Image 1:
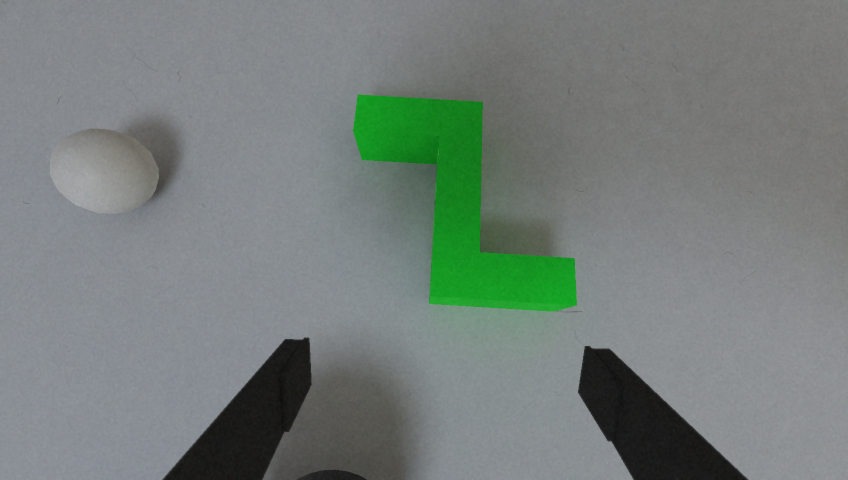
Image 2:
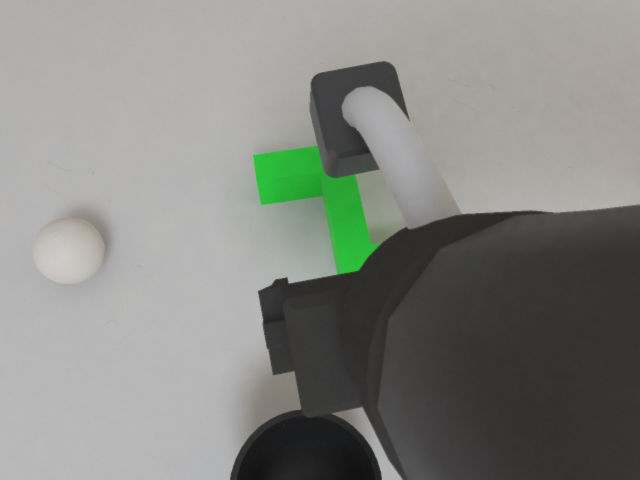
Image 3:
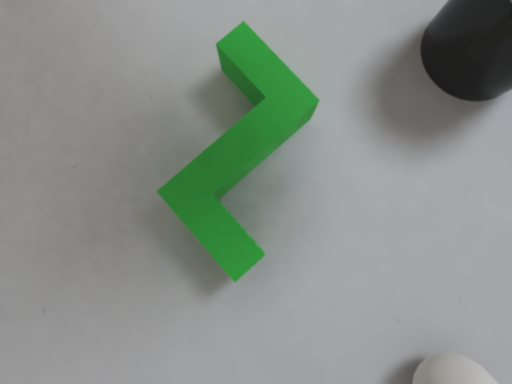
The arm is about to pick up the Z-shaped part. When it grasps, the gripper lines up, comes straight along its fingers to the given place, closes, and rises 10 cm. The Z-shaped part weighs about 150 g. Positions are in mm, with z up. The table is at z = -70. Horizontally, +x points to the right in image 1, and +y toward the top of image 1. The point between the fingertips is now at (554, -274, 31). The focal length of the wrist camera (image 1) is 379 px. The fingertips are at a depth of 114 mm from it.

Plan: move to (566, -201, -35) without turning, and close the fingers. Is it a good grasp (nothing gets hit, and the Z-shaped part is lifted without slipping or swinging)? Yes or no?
Yes

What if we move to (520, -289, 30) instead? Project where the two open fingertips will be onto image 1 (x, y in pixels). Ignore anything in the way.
(188, 417) and (466, 425)

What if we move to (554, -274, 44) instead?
(297, 362) and (601, 371)
